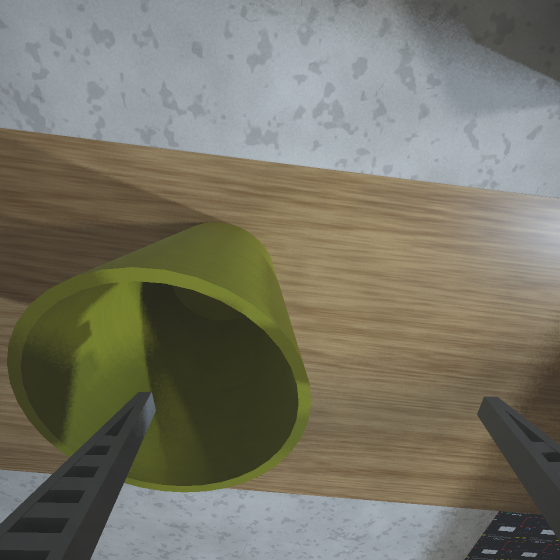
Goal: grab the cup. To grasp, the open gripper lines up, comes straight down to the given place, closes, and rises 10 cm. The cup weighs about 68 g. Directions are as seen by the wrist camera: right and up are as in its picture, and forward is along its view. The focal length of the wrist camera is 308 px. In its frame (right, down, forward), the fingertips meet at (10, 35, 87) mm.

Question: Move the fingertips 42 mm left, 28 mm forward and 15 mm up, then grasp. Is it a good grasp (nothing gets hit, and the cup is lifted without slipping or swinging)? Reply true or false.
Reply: true

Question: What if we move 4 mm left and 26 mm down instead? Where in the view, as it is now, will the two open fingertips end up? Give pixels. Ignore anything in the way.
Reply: (139, 491) and (466, 496)

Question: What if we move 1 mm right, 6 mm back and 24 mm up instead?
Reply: (147, 317) and (498, 321)
